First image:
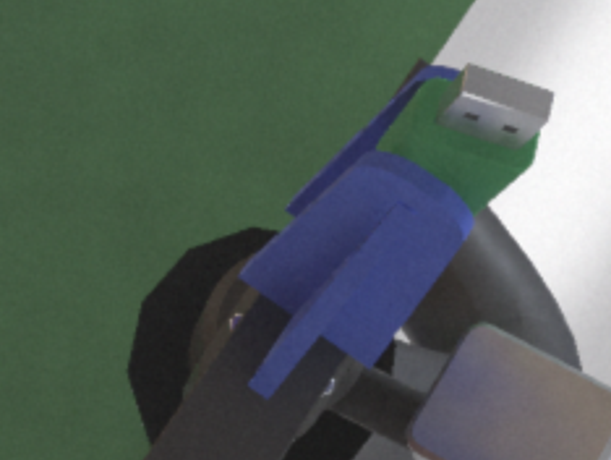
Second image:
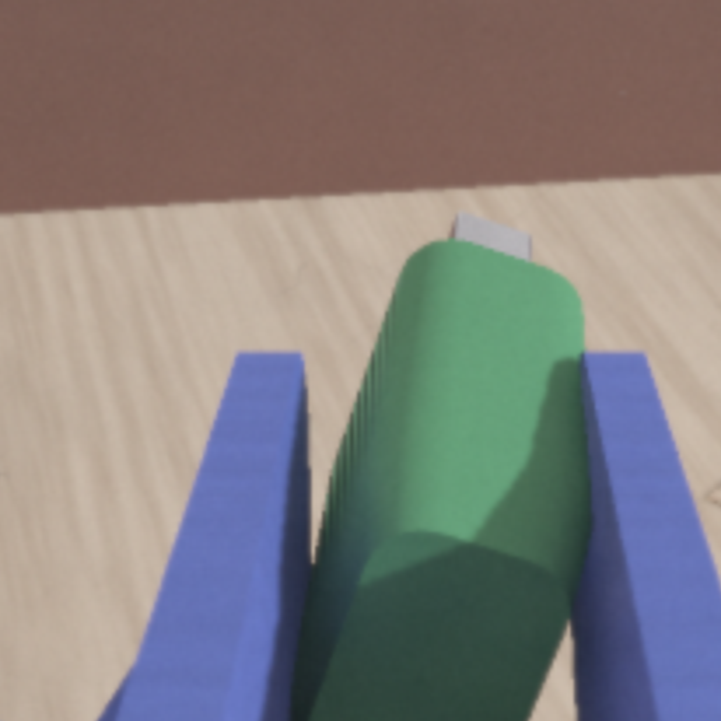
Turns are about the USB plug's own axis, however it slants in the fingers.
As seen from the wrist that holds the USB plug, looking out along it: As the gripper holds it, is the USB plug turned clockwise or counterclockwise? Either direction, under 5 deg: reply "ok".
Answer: Clockwise
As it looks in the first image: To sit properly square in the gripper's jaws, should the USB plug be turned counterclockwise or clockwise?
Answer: Clockwise
